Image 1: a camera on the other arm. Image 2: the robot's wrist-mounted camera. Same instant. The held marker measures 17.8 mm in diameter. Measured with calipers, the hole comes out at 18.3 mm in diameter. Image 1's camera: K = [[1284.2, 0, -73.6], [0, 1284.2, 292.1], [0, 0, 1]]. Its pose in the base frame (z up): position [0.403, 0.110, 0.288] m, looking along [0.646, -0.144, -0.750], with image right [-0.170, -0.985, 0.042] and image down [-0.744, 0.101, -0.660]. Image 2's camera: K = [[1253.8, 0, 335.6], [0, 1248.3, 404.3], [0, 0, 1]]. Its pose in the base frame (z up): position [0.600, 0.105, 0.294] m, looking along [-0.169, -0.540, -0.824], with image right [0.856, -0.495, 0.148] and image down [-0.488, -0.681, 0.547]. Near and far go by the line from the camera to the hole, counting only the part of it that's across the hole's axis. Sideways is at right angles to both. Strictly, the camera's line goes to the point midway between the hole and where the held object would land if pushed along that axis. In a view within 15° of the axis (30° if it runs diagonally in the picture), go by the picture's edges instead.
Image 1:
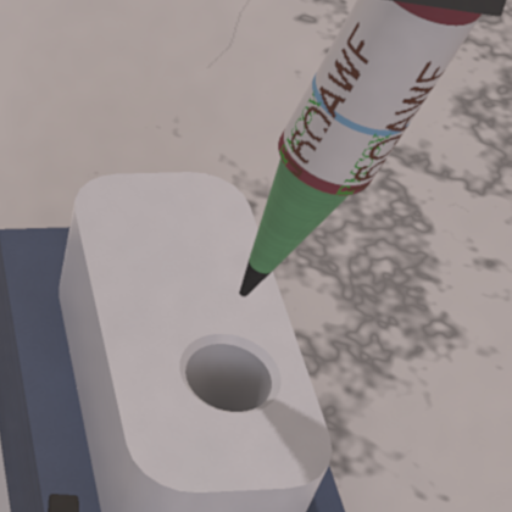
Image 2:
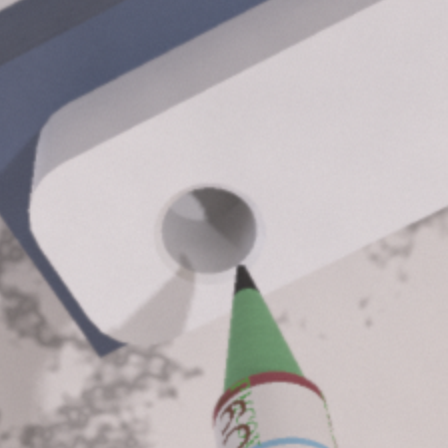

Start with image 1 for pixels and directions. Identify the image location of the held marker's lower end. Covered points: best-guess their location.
(243, 293)
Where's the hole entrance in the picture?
(230, 372)
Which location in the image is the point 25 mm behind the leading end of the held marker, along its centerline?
(293, 210)
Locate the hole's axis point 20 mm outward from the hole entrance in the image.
(252, 311)
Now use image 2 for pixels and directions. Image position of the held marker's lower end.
(241, 268)
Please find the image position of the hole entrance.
(210, 235)
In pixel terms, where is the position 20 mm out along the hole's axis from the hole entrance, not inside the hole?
(217, 283)
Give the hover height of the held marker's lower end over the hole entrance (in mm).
20
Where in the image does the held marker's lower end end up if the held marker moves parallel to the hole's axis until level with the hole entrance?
(232, 221)
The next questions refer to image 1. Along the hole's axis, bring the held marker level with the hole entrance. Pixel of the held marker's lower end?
(222, 354)
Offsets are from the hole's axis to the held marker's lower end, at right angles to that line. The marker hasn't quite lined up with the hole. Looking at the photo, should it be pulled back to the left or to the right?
It should be pulled back to the right.
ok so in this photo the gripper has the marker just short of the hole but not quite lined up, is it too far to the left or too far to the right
too far to the left
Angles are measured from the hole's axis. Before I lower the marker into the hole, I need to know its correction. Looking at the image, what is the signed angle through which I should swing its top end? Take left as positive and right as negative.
9°
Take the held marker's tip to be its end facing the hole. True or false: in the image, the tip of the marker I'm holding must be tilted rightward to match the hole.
True
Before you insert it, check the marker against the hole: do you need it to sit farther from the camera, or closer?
Closer
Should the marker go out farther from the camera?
No
